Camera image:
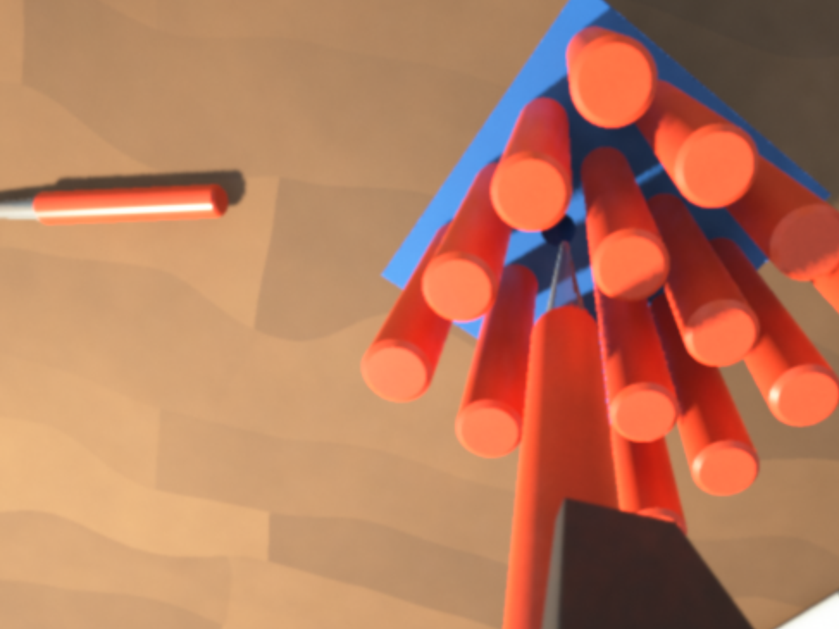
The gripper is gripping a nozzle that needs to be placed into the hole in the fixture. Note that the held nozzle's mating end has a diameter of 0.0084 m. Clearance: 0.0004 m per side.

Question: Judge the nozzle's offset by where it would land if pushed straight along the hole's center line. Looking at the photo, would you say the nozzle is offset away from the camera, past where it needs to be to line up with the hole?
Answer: Yes

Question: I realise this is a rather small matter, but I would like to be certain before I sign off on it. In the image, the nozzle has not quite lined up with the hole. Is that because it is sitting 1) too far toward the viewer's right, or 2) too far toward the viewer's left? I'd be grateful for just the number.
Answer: 1

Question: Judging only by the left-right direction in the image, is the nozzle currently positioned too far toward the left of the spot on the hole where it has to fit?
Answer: No
